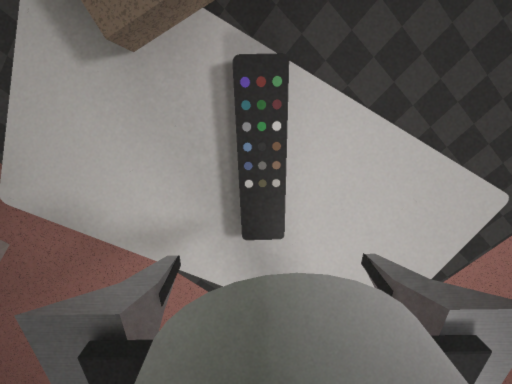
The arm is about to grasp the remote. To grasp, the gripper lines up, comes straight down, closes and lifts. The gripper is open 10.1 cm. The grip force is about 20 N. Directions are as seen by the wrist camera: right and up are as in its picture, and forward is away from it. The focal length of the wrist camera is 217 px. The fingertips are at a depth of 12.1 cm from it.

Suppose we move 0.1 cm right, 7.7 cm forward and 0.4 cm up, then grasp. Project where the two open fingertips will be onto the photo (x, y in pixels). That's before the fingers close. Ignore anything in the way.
(210, 228) and (321, 227)

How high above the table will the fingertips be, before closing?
2.4 cm

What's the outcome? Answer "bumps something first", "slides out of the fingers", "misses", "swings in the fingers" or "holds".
misses

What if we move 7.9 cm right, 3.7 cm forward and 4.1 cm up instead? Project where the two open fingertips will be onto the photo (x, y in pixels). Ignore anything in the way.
(307, 186) and (445, 186)

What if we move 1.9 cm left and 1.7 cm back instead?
(129, 271) and (340, 269)
